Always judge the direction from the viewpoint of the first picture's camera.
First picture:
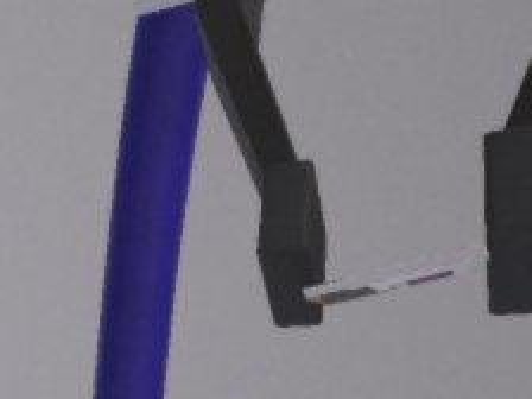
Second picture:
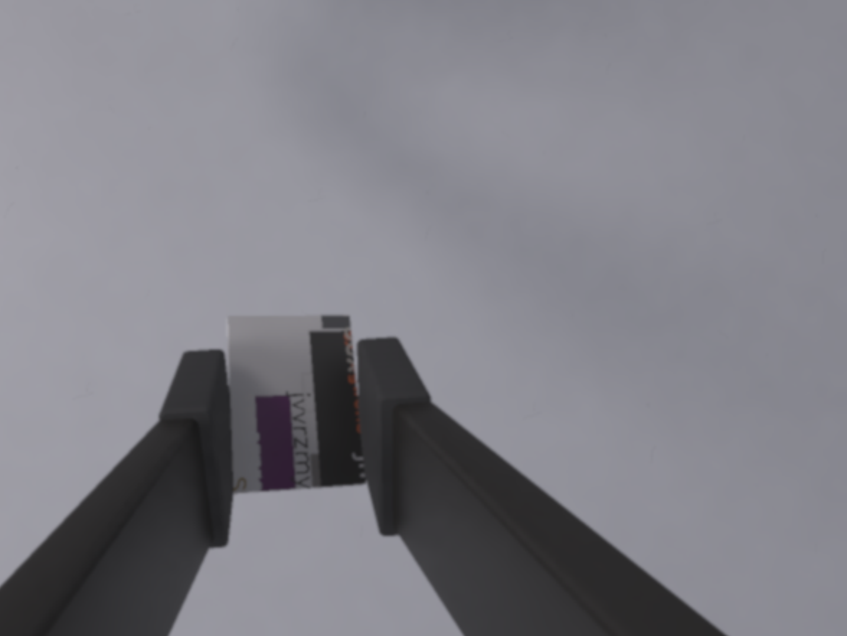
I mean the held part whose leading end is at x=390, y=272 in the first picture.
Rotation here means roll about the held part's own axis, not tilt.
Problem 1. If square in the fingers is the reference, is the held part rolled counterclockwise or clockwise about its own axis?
Counterclockwise
